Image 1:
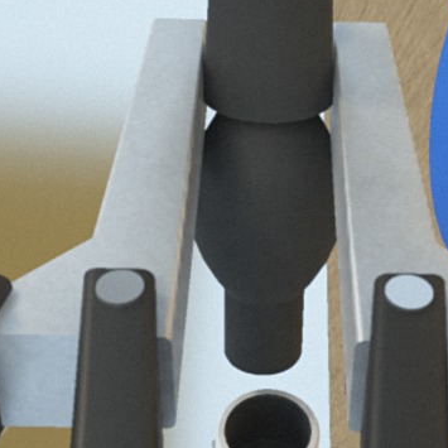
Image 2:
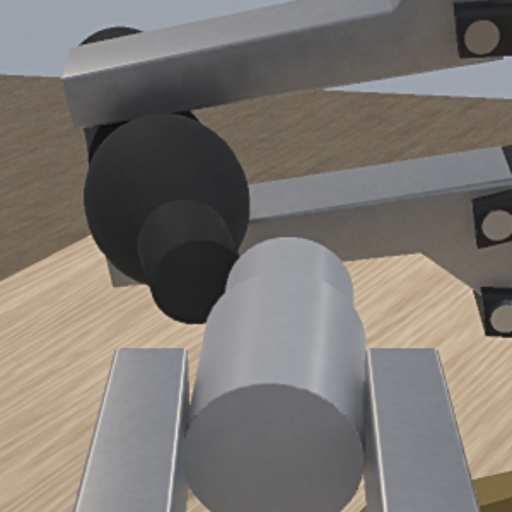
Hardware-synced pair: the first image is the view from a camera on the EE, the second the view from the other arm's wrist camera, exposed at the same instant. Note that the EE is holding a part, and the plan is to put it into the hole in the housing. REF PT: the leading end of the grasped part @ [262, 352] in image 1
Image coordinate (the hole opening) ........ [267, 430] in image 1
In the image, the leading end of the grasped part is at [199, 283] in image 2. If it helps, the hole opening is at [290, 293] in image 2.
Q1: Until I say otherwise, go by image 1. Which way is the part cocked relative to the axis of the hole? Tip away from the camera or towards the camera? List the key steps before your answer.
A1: If it were straight, the part would be seen about 38° from end-on
It's seen about 54° from end-on
Its tail end leans 54 - 38 = 16° away from the camera, so its tip points towards the camera
So: towards
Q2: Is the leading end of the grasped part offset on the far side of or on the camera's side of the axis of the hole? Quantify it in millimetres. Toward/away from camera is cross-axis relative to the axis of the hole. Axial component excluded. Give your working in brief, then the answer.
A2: Image 1: tip at [262, 352], hole at [267, 430]
Image 2: tip at [199, 283], hole at [290, 293]
Let g be the gap along the axis, d the offset away from image 1's camera, and s the offset to the right in image 1
s ≈ -1.0 mm
In image 1 it looks 11.1 mm out along the axis: 0.57 g + 0.82 d = 11.1
In image 2 it looks -11.0 mm across the axis (right is positive): -0.97 d + 0.25 s = -11.0
Solving: g = 3.5 mm, d = 11.1 mm
So: 11.1 mm to the far side
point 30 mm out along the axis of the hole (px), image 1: [271, 289]
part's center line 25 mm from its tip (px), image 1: [266, 204]
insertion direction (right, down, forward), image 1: [-0.02, 0.77, 0.63]
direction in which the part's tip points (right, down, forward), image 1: [-0.02, 0.91, 0.40]
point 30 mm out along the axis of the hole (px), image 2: [301, 187]
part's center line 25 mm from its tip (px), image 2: [168, 204]
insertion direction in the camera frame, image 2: [-0.06, 0.56, -0.83]
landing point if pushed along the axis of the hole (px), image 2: [196, 297]
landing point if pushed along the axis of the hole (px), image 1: [262, 367]
